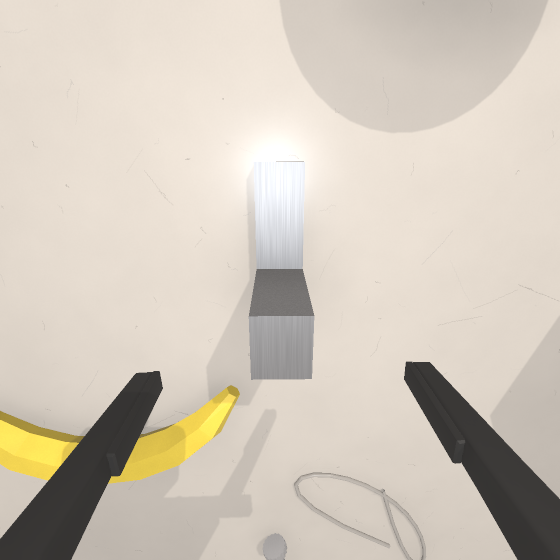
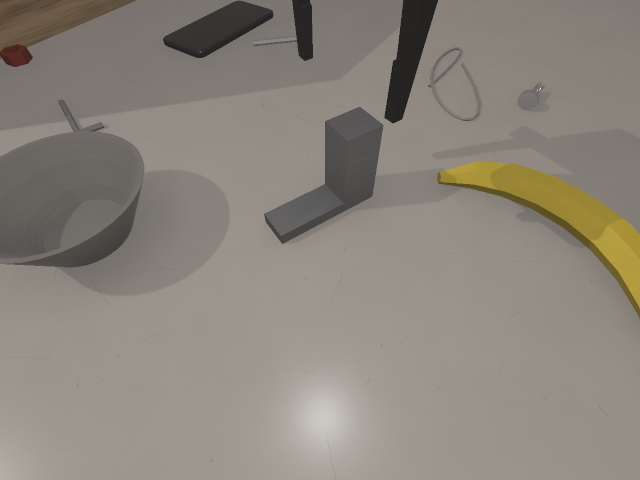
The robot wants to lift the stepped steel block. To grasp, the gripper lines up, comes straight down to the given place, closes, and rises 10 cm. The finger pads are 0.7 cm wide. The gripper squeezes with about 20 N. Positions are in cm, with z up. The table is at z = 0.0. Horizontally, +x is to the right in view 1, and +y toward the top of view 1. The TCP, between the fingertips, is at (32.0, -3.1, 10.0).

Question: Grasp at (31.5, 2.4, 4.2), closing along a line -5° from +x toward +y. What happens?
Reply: The fingers miss it, and close on air.
